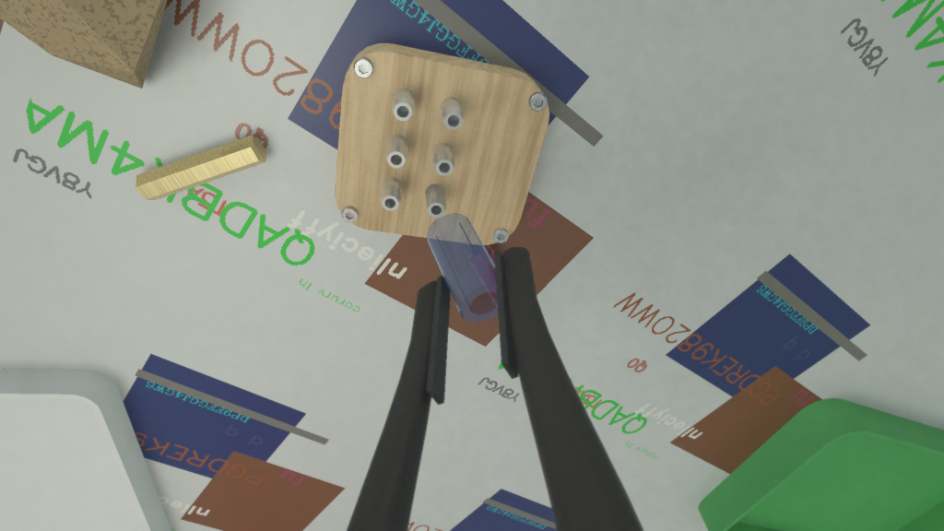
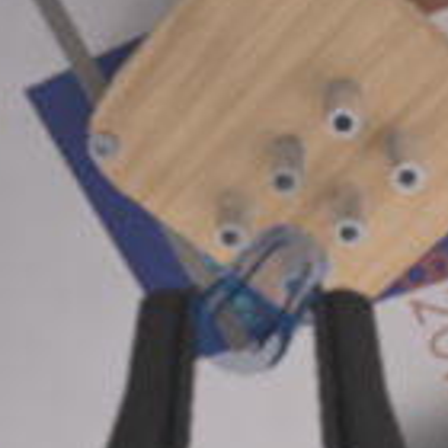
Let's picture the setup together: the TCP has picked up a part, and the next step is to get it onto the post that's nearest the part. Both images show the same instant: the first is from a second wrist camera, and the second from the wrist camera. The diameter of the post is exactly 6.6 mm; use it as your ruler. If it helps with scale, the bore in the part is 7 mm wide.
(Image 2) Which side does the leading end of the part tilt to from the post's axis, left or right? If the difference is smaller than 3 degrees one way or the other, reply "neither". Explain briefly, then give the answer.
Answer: Leading end at (286, 265)
20 mm back along its center line: (252, 311)
If it were straight, that would be at (276, 355)
The difference has a component of 29.2 px left
At about 8.56 px/mm, that's 29.2 / 8.56 = 3.4 mm
Its tail end leans asin(3.4 / 20) = 10° that way, so its leading end points right
Answer: right

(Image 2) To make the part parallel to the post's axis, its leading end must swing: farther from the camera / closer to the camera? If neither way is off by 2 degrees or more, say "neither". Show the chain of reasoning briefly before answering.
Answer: Leading end at (286, 265)
20 mm back along its center line: (252, 311)
If it were straight, that would be at (276, 355)
The difference has a component of 35.5 px closer to the camera
At about 6.9 px/mm, that's 35.5 / 6.9 = 5.1 mm
Its tail end leans asin(5.1 / 20) = 15° that way, so its leading end points farther from the camera
Answer: closer

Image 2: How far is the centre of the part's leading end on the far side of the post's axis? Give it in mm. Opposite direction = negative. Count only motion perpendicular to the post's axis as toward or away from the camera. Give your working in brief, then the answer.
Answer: Image 2: leading end at (286, 265), post at (284, 182)
Image 1: leading end at (449, 231), post at (444, 167)
Let g be the gap along the axis, d the offset away from image 2's camera, and s the offset to the right in image 2
s ≈ 1.8 mm
In image 2 it looks 11.0 mm out along the axis: 0.46 g + 0.89 d - 0.01 s = 11.0
In image 1 it looks 15.8 mm out along the axis: 0.39 g - 0.87 d + 0.29 s = 15.8
Solving: g = 31.0 mm, d = -3.7 mm
Answer: -3.7
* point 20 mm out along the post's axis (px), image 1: (447, 198)
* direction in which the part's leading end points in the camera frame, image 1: [-0.34, -0.66, 0.67]
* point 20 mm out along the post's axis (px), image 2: (276, 245)
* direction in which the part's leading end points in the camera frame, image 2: [0.23, -0.29, 0.93]
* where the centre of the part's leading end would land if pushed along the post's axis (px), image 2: (297, 164)
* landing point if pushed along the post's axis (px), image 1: (443, 180)

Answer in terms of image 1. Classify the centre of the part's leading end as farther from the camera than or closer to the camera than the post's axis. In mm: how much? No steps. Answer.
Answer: farther, 3.9 mm

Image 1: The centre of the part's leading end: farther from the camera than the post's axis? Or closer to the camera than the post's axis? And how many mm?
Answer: farther, 3.9 mm
